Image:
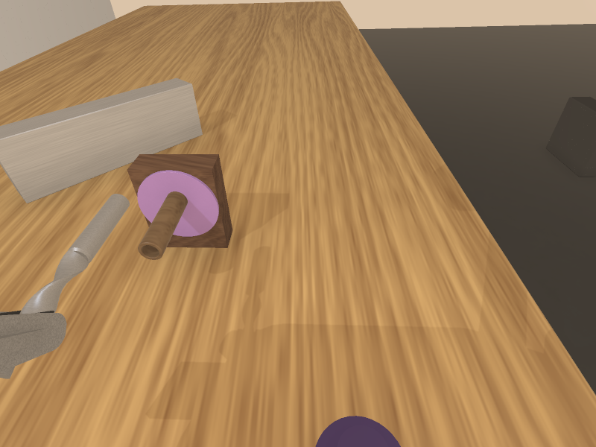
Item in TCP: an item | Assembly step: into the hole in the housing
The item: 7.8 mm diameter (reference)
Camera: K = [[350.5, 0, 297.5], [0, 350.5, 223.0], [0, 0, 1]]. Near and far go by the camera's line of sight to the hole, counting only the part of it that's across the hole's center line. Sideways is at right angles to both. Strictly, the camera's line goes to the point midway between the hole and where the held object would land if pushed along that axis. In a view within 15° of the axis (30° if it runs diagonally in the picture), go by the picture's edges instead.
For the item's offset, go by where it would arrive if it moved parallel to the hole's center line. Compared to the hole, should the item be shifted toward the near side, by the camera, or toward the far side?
Toward the far side, 28.1 mm.

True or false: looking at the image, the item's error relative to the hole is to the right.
False

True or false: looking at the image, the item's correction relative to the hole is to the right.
True

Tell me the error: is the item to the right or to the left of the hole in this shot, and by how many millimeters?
To the left, 21.6 millimeters
